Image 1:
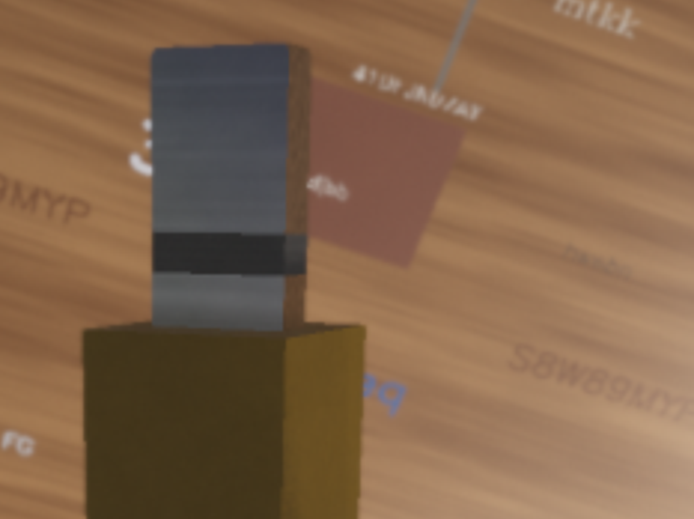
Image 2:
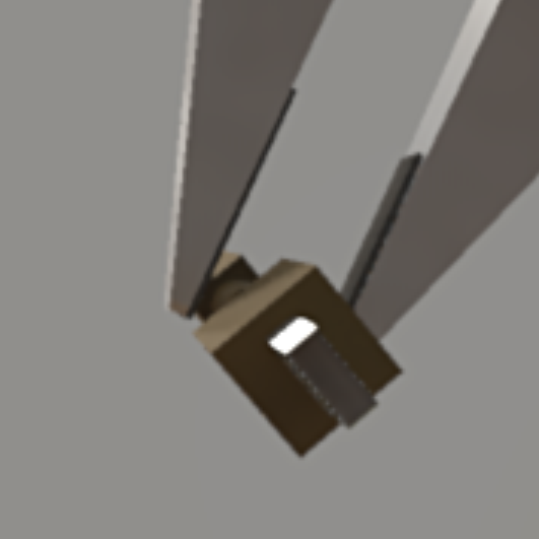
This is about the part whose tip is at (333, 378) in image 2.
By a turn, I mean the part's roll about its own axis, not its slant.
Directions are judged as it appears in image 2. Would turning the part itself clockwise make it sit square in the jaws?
no

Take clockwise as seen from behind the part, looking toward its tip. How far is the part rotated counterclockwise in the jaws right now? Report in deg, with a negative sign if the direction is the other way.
+25
